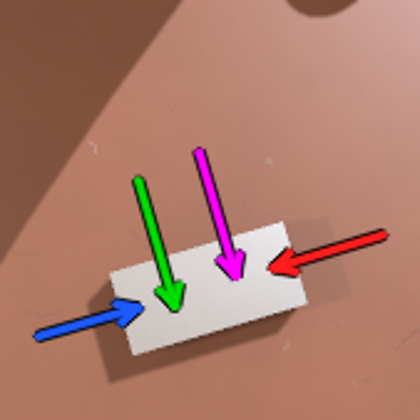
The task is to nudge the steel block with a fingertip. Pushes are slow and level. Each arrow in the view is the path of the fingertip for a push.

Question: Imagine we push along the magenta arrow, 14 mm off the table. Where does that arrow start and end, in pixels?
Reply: From (199, 151) to (235, 275)

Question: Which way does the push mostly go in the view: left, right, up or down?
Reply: down

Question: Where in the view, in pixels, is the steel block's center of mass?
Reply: (208, 287)

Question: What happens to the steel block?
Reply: It slides, and turns clockwise by about 25° (seen from above).
